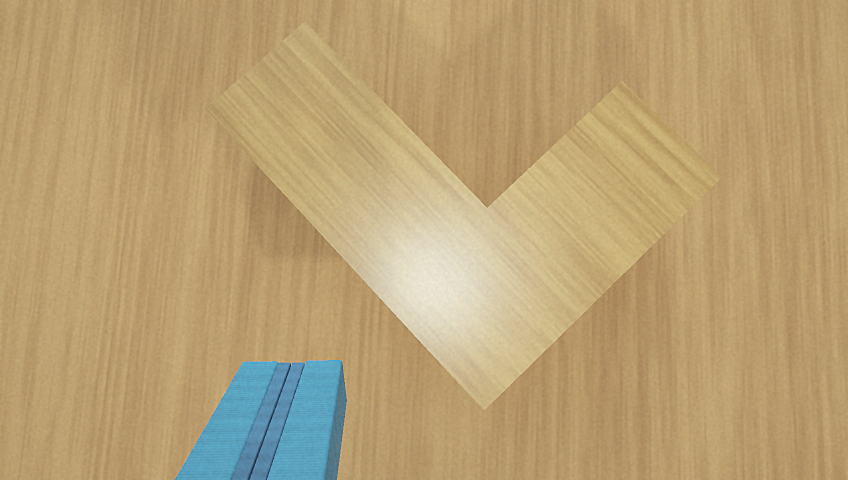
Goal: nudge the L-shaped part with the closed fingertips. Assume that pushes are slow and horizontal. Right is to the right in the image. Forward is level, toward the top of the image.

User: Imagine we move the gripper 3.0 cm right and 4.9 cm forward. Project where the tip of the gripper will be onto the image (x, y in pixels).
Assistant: (454, 132)

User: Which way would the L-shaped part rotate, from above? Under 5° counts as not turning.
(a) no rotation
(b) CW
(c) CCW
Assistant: b
